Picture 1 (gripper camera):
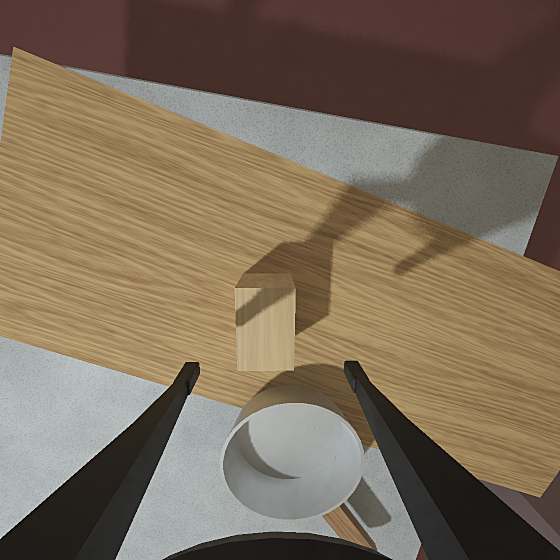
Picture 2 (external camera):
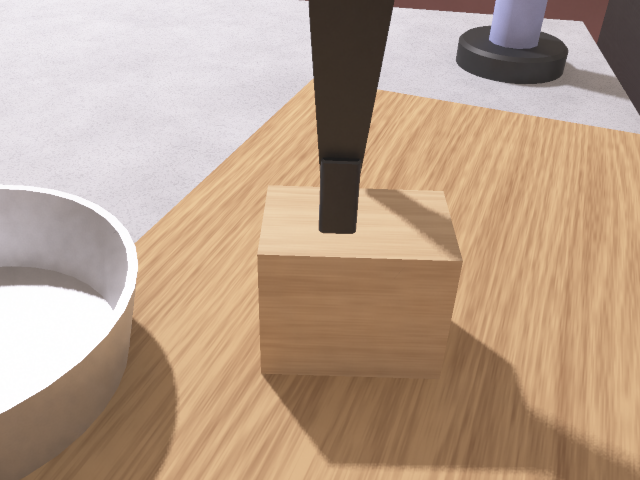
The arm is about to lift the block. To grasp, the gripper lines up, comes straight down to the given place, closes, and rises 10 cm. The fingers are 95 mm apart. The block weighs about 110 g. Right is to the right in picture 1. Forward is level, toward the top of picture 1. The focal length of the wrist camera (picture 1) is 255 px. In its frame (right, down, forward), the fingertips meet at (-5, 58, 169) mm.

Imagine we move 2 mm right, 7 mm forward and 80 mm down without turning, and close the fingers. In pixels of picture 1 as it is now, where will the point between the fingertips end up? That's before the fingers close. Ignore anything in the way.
(274, 315)

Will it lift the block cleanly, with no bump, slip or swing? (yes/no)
yes

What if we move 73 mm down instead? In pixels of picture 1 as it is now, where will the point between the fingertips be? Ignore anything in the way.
(272, 324)
